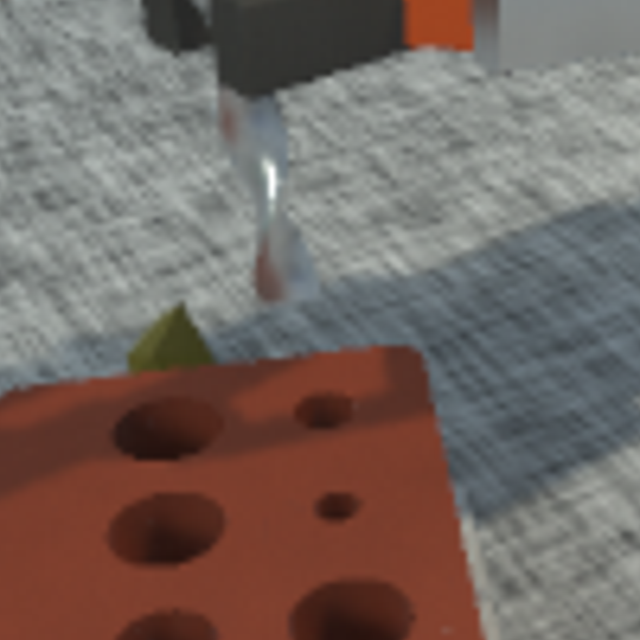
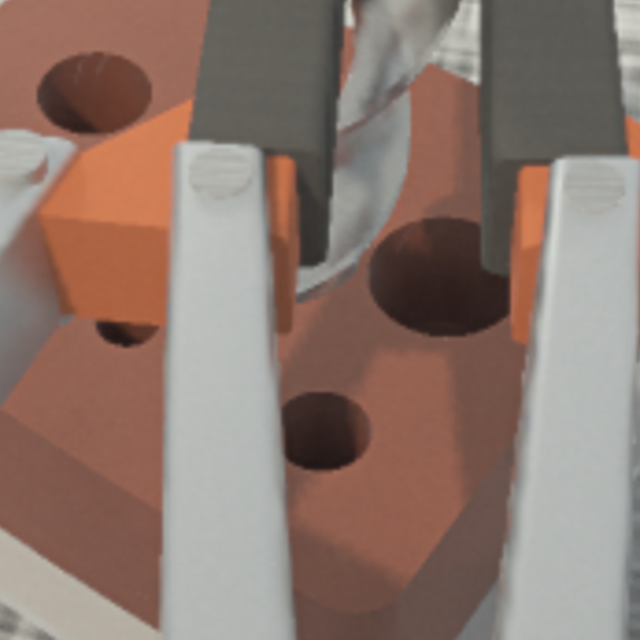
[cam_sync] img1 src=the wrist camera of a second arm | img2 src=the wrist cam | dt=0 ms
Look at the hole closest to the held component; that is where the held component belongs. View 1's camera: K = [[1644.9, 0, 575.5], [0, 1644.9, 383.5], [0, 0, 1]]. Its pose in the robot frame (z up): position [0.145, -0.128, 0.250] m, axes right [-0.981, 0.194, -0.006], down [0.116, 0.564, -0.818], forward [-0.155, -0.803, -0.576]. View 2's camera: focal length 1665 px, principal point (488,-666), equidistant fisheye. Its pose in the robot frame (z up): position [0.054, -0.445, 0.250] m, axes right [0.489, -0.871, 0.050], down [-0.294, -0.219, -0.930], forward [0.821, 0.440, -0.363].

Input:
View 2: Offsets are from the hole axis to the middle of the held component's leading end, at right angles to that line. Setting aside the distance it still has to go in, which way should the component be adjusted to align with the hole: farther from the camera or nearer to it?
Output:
Nearer
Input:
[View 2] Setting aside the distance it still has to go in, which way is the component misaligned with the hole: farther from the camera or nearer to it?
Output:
Farther
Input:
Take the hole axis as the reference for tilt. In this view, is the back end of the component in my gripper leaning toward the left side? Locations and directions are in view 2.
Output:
No
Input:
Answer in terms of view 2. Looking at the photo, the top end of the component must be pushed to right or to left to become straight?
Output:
left
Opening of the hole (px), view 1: (325,410)
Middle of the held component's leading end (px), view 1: (289,298)
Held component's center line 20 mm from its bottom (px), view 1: (265,193)
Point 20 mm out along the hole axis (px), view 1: (314,321)
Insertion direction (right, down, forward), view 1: [0.01, 0.82, 0.58]
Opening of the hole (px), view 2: (321,430)
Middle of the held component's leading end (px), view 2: (317,276)
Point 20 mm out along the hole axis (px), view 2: (318,343)
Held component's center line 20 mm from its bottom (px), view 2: (349,167)
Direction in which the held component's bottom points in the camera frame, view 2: [-0.22, 0.91, 0.35]
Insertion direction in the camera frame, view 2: [-0.05, 0.93, 0.36]
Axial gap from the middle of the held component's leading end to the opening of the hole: 26.9 mm
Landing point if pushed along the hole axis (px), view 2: (322,399)
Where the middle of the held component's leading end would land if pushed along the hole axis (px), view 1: (304,420)
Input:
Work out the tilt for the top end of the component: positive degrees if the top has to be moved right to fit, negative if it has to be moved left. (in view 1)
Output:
+5°
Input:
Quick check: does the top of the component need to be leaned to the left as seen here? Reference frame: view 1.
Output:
No.
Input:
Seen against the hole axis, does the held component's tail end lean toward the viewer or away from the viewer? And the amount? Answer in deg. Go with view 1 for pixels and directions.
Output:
9° away
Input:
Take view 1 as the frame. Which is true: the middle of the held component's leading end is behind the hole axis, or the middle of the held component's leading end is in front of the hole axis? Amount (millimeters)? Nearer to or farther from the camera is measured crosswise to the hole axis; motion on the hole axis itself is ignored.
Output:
2.5 mm in front
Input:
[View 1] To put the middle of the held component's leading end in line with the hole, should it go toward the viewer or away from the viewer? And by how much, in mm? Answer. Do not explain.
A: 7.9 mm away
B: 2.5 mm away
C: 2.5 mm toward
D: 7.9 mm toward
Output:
B
